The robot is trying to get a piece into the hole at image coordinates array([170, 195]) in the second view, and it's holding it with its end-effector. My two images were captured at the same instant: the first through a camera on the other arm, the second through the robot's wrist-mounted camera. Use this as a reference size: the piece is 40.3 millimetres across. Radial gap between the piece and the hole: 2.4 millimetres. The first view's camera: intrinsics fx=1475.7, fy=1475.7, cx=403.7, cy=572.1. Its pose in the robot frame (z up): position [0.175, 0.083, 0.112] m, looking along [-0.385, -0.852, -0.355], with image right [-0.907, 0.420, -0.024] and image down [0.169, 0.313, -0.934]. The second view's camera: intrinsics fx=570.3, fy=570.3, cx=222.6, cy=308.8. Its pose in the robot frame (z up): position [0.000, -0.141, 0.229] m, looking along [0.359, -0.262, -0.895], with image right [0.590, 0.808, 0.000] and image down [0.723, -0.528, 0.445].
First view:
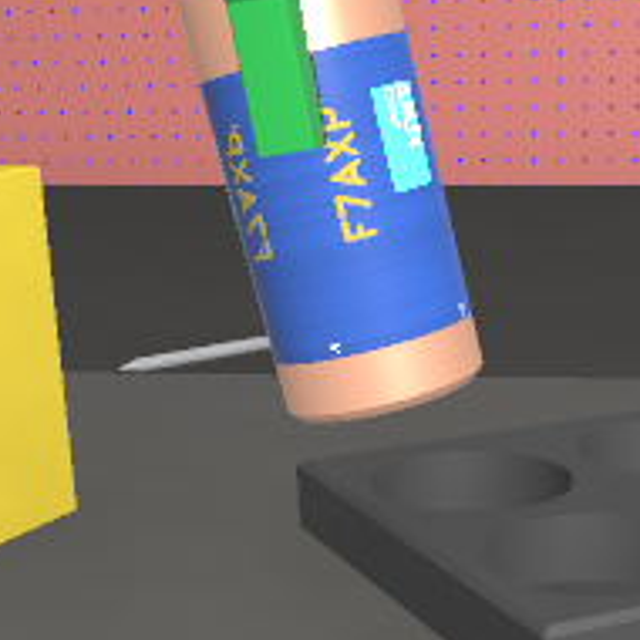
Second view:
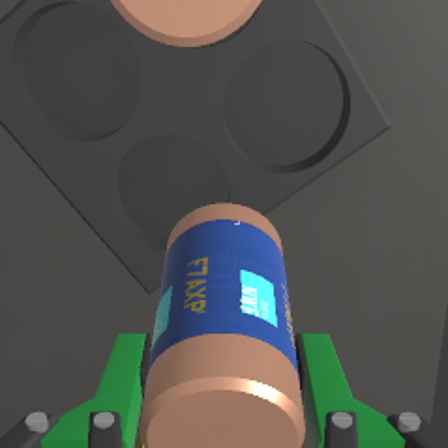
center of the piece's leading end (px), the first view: [387, 394]
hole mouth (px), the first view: [470, 479]
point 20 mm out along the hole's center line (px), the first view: [469, 389]
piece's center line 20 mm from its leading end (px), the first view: [363, 297]
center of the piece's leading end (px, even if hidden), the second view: [224, 251]
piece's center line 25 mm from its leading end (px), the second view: [223, 294]
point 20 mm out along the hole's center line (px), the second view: [166, 211]
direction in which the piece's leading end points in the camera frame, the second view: [0.01, -0.63, 0.77]
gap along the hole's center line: 24 mm
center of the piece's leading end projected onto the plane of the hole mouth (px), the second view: [224, 229]
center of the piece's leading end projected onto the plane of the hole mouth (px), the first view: [390, 506]
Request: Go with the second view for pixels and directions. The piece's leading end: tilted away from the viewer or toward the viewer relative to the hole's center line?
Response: toward
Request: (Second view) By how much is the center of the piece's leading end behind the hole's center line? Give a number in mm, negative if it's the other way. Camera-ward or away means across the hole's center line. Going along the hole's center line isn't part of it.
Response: 10
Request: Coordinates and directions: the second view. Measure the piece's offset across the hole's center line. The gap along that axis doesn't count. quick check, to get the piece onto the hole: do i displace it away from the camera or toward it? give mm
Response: toward the camera, 10 mm
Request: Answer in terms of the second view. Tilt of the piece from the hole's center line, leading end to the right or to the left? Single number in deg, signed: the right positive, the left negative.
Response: -1
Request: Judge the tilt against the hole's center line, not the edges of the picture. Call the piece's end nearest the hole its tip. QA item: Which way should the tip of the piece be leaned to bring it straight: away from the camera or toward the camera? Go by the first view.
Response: The tip should be leaned 3° away from the camera.
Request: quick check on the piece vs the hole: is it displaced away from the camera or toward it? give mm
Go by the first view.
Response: toward the camera, 17 mm
